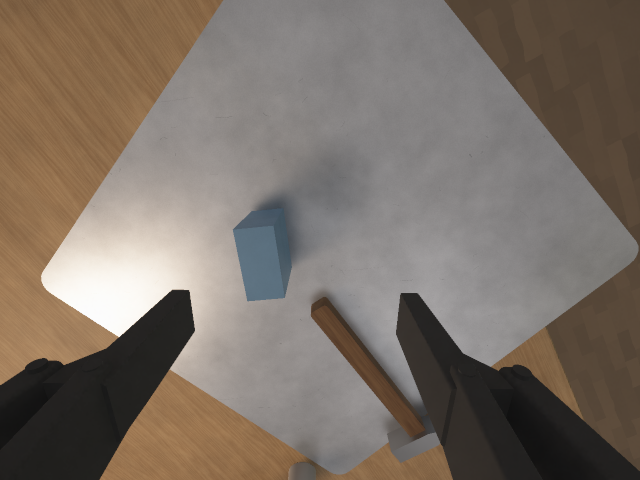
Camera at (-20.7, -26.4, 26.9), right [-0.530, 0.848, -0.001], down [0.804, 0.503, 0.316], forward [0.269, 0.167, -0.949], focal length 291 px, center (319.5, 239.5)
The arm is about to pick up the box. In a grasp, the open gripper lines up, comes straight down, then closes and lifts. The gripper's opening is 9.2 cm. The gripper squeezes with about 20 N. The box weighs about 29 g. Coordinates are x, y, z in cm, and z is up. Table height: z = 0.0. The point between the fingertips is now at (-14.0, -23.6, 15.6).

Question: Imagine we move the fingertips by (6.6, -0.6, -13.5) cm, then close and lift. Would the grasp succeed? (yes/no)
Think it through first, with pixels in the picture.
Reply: Open fingertips: (217, 281) and (314, 283)
Their height above the table: 2.1 cm
Way in: clear.
The fingers overlap it by 4.0 cm from their tips.
Width at the pads: 3.0 cm
Once gripped, the pads press on it head-on.
Weight: about 29 g
Center of mass: (266, 251), 3.0 cm horizontally from the middle of where it's gripped
The pads can hold that.
Answer: yes

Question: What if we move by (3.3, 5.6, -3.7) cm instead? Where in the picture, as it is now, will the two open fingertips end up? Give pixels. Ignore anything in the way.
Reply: (276, 358) and (422, 360)

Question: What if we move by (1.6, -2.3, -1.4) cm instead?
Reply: (148, 298) and (334, 301)
